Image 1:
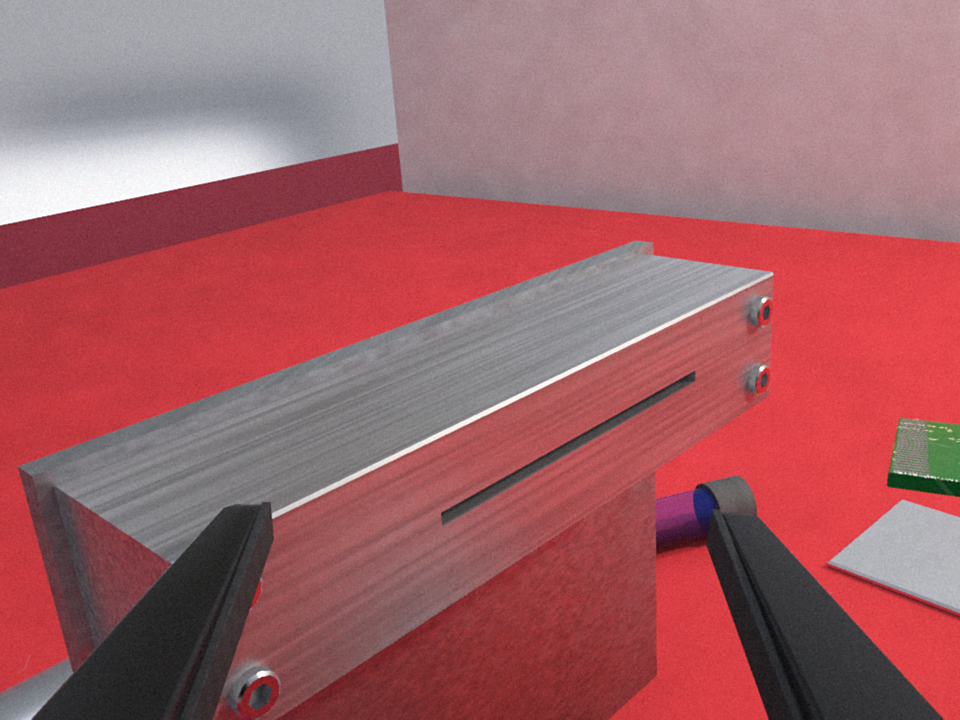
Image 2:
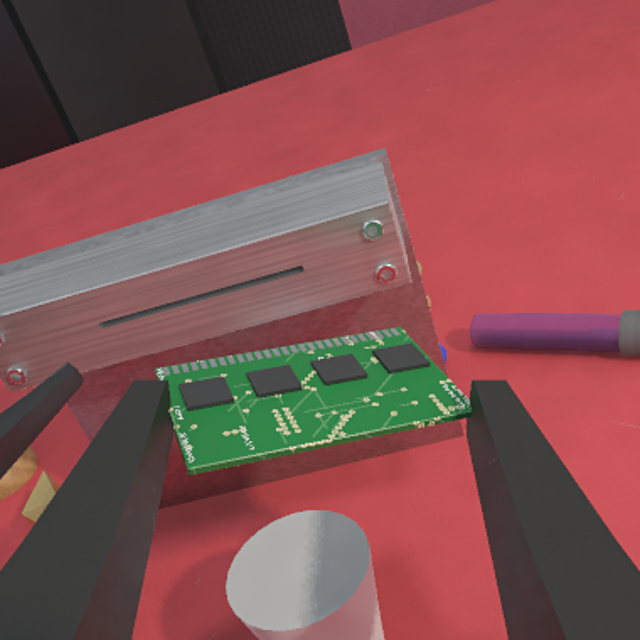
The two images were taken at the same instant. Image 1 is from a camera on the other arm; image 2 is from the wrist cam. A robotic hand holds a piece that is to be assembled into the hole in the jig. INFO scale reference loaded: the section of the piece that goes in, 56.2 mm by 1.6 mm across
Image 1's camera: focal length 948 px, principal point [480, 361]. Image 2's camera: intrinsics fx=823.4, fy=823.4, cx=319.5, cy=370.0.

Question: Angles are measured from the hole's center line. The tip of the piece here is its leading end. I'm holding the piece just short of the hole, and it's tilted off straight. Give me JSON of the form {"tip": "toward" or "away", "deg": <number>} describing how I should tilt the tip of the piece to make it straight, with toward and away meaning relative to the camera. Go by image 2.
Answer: {"tip": "toward", "deg": 8.3}
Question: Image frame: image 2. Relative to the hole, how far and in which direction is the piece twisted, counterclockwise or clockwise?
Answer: It's twisted 17.4° clockwise.
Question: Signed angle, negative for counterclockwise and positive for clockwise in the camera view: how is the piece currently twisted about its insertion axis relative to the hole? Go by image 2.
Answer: 17.4°
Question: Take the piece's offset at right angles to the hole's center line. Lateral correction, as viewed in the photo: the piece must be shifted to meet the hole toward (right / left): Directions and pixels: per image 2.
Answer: Left
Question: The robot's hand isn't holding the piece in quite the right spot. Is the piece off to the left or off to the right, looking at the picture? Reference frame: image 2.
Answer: It's off to the right.
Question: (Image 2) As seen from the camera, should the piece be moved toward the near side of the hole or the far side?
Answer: far
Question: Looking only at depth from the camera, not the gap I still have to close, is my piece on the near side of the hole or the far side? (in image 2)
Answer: It's on the near side.
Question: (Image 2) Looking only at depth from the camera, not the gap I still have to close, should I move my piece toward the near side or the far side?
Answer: Toward the far side.
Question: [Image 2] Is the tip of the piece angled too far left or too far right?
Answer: Too far left
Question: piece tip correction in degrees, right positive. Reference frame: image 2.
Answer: 16.9
